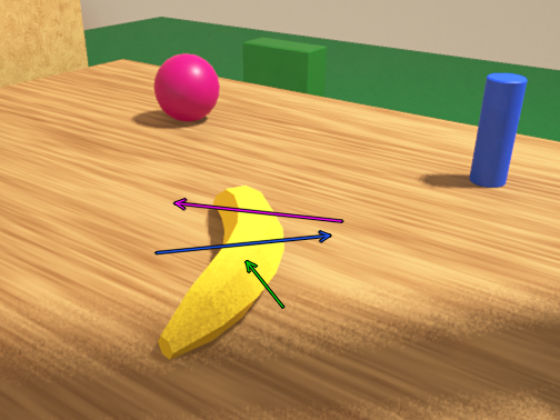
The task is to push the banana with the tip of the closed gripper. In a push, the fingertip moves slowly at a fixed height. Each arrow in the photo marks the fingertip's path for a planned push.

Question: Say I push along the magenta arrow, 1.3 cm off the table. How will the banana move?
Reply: It slides, and turns counterclockwise by about 35° (seen from above).
